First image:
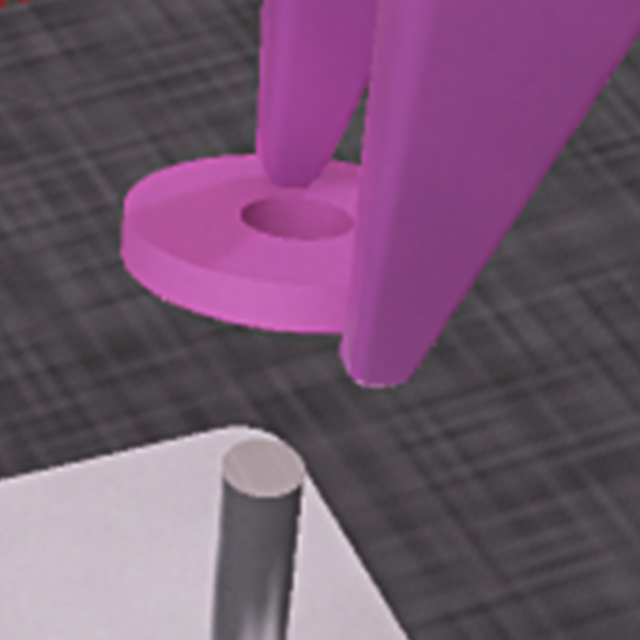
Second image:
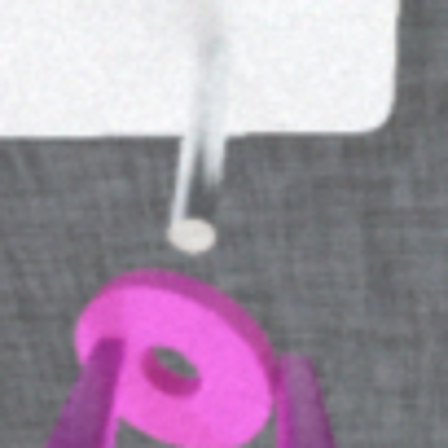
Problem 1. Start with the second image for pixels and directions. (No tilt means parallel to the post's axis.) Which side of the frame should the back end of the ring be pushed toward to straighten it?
Right

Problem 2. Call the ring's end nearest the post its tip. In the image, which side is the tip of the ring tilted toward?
Right

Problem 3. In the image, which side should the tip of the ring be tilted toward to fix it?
Left

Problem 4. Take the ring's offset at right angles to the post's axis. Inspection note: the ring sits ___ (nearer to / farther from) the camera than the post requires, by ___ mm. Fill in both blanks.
Nearer to, 1 mm

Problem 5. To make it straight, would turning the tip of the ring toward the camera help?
Yes
